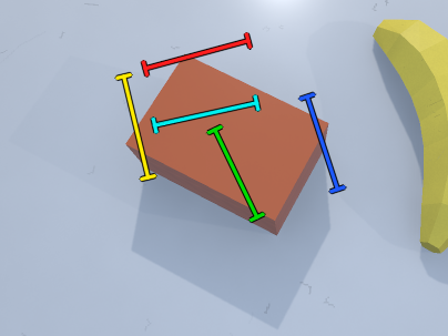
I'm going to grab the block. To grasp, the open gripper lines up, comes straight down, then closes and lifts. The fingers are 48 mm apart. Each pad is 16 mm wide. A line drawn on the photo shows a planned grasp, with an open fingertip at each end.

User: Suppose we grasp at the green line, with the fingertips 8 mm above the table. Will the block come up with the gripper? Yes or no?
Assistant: No
